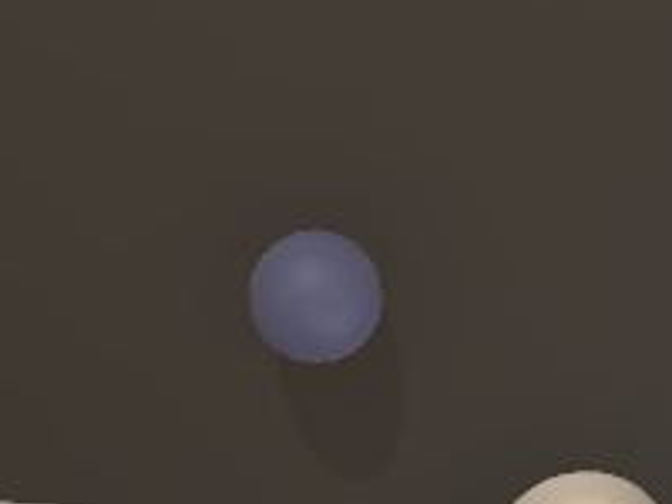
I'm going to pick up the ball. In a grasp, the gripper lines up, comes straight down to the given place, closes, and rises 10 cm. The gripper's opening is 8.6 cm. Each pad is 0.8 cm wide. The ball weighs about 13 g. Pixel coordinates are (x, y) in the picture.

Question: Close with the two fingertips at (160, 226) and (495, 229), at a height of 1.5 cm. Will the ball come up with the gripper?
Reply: No
